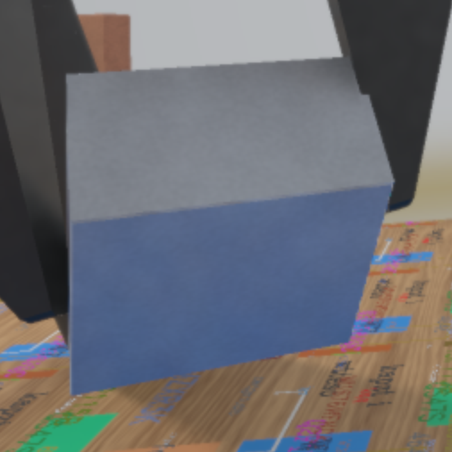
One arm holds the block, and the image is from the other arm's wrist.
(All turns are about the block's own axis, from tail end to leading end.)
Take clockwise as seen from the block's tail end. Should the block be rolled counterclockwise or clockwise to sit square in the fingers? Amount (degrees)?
15.7° clockwise

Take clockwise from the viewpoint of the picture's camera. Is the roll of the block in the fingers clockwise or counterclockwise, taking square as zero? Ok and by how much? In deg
15.7° clockwise
